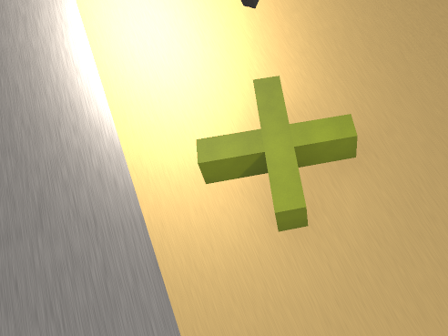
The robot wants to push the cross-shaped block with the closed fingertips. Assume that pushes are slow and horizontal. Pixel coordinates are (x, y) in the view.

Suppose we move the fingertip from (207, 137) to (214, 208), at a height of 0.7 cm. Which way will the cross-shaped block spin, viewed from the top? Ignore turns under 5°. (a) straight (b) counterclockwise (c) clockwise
b
